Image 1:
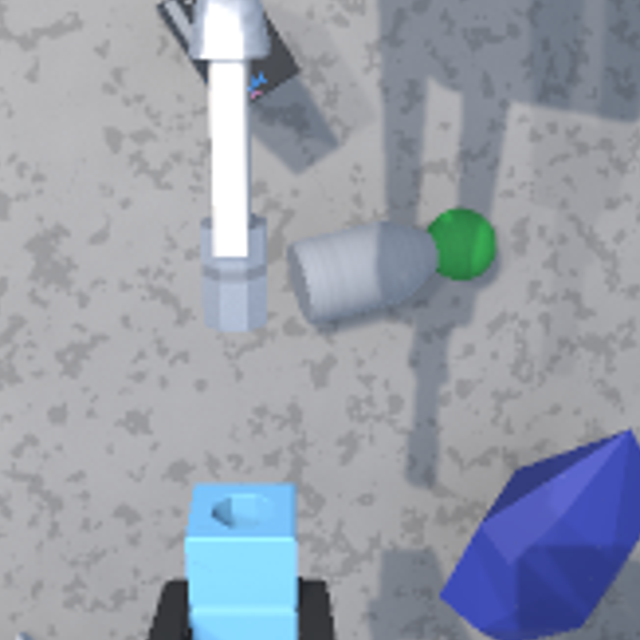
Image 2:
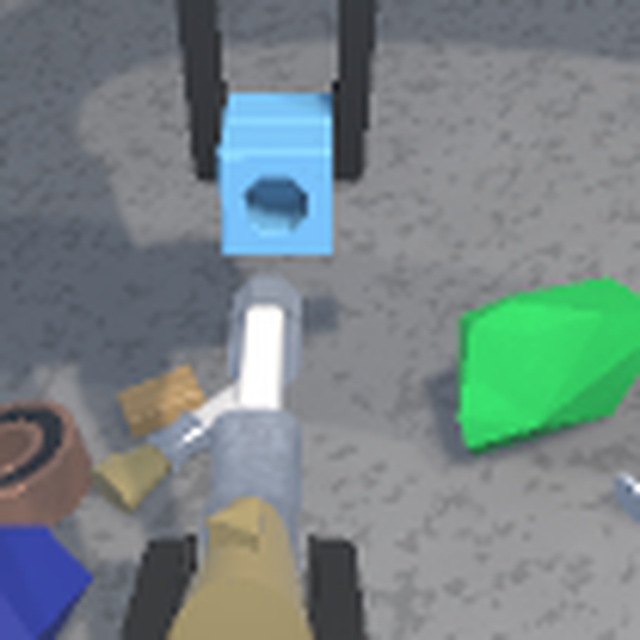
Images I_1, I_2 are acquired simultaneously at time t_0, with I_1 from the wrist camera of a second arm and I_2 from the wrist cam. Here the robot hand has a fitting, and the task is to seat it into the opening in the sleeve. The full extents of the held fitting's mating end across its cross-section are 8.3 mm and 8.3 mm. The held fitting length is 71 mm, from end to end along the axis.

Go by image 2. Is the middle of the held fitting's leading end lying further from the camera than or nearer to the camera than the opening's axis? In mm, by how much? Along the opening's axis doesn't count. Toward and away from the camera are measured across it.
0.0 mm
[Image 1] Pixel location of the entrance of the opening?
(242, 509)
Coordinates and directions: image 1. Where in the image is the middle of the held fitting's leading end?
(236, 320)
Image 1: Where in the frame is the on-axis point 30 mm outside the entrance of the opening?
(235, 316)
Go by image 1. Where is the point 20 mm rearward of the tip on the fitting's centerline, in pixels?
(232, 174)
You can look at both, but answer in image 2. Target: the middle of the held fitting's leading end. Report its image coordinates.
(268, 305)
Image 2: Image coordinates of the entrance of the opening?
(275, 205)
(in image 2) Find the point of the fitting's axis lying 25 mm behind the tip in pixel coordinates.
(260, 412)
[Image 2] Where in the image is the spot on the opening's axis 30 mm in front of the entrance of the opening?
(268, 307)
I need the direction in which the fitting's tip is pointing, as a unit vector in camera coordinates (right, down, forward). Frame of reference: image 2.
[-0.05, -0.53, 0.85]
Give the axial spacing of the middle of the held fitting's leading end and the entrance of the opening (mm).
29.4
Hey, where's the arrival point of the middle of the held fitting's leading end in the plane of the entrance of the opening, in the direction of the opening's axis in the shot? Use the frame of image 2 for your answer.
(275, 205)
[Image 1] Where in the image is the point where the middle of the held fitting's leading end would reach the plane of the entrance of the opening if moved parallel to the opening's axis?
(242, 509)
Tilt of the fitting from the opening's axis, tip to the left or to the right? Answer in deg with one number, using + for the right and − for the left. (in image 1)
0
